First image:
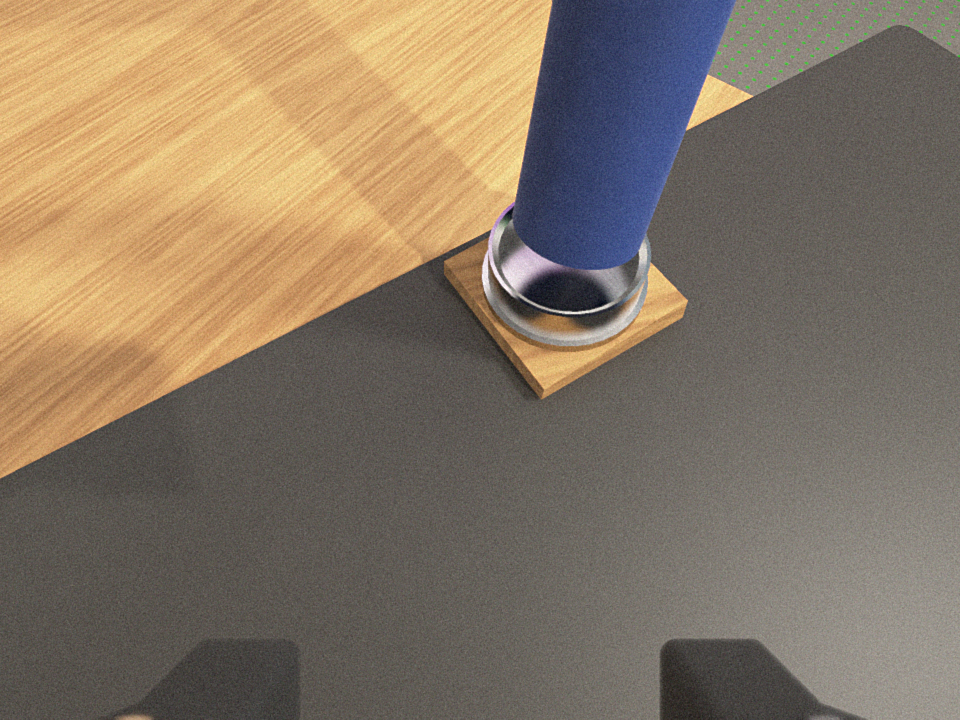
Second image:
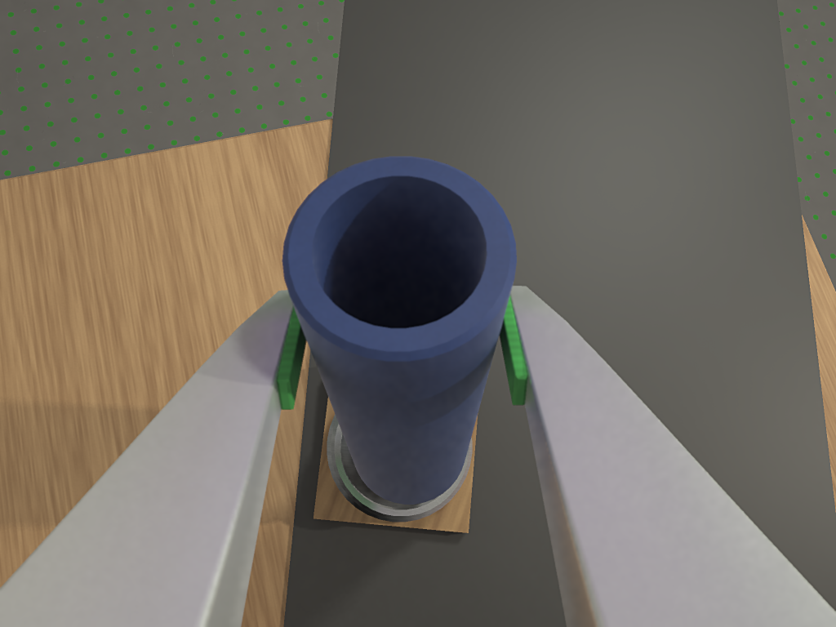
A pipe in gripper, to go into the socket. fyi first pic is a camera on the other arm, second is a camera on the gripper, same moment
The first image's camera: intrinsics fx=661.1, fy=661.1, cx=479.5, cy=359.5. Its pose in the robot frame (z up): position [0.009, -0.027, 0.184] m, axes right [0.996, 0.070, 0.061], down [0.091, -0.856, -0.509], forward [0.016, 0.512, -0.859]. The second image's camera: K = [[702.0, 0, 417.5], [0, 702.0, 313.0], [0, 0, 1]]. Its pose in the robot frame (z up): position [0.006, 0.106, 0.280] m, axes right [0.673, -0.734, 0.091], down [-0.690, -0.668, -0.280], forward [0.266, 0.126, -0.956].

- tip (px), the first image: (577, 224)
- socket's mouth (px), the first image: (569, 248)
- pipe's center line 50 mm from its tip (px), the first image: (625, 56)
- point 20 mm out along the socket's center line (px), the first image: (576, 204)
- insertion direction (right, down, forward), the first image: [0.01, 0.47, 0.88]
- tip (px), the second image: (409, 446)
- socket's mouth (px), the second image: (402, 446)
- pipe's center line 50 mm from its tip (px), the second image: (407, 402)
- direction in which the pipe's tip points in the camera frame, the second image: [0.00, 0.41, 0.91]
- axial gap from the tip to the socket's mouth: 13 mm
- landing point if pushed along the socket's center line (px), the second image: (406, 446)
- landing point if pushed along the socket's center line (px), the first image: (572, 251)
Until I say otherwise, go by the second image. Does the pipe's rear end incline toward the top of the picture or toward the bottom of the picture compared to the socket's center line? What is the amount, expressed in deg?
up, 13.0°
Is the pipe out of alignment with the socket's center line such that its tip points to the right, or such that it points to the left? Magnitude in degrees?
right, 4.7°
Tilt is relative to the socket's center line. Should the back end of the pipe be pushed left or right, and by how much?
Right, 4.7°
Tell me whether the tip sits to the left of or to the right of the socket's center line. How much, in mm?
right, 2 mm
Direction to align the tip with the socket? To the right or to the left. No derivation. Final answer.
left
